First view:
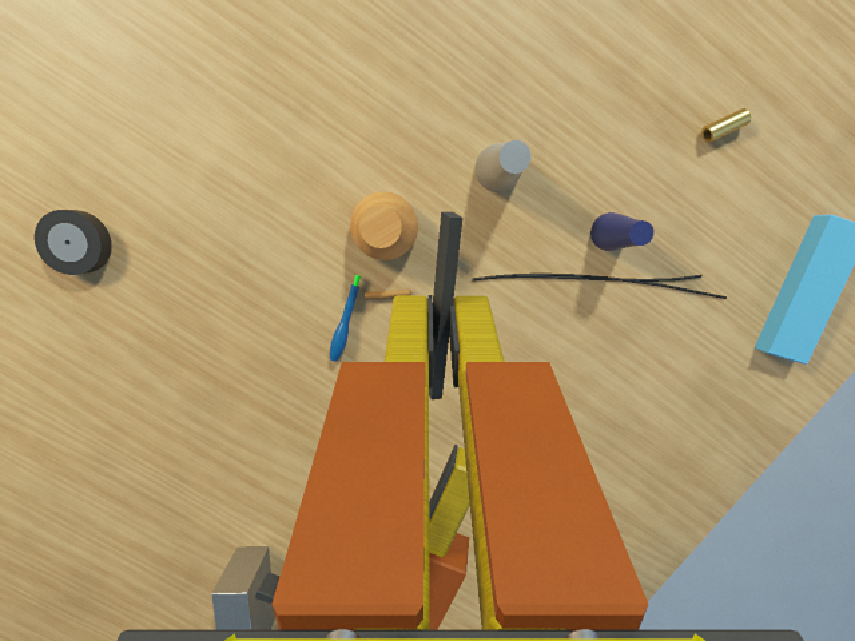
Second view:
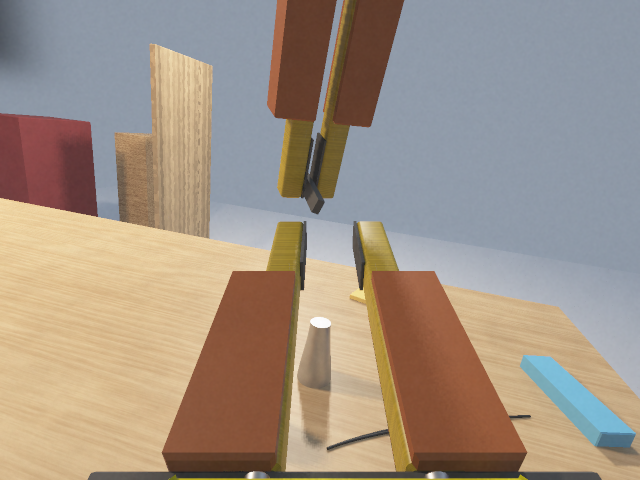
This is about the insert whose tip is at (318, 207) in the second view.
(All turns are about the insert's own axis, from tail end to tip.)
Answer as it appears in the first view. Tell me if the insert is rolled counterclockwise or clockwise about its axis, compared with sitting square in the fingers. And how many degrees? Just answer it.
18 deg counterclockwise
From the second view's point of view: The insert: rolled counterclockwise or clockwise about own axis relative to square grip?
Clockwise
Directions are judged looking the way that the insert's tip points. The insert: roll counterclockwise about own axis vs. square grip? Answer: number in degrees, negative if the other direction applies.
18
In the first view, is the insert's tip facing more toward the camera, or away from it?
Away
